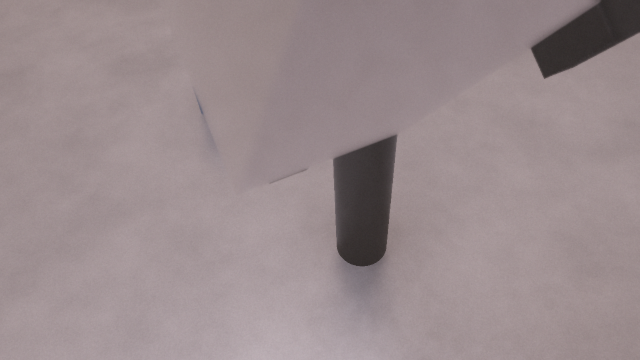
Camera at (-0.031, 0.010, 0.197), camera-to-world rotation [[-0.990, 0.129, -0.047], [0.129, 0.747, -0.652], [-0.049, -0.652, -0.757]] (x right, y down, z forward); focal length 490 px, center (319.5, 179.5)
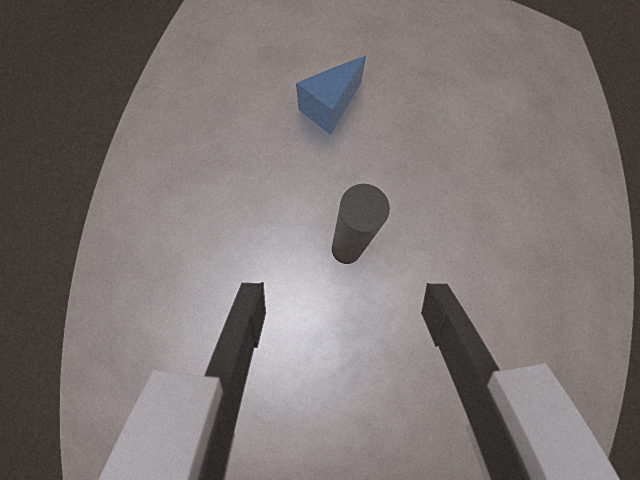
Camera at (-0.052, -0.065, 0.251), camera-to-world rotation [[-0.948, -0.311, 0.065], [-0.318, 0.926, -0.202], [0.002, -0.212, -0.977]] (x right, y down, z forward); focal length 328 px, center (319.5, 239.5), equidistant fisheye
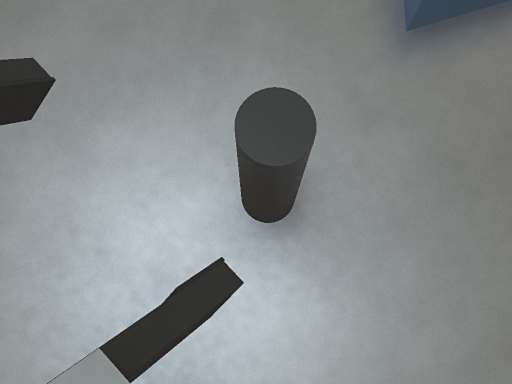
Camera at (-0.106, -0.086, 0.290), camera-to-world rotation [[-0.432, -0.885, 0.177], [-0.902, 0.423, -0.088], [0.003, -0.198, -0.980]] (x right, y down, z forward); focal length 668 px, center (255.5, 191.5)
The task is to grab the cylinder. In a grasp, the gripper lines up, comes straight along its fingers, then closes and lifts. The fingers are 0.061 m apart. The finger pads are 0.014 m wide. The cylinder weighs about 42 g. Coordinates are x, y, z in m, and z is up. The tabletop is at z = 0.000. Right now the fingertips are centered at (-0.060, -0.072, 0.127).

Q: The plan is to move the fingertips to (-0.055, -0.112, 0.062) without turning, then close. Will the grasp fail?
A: No.

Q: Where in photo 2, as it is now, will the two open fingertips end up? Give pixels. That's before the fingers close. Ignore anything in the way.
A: (297, 235) and (399, 236)

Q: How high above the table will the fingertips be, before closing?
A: 0.062 m
